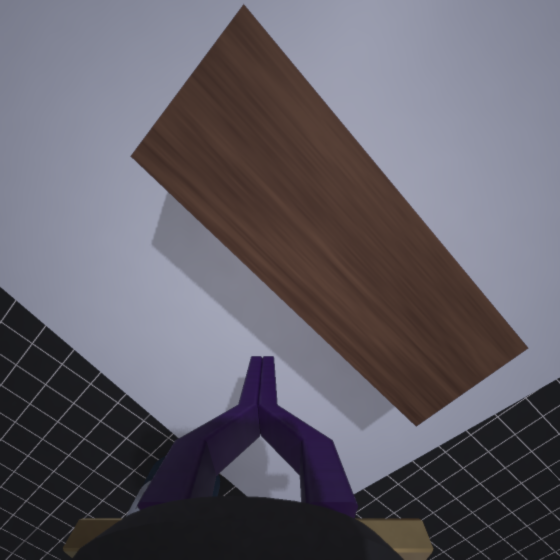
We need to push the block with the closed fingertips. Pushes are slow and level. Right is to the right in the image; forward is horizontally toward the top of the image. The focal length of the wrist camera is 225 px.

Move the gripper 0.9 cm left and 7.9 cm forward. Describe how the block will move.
It slides, and turns clockwise by about 15° (seen from above).

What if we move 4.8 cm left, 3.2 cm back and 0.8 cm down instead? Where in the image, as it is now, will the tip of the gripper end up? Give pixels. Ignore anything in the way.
(179, 411)

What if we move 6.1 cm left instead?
(139, 372)

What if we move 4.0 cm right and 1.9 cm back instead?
(341, 405)
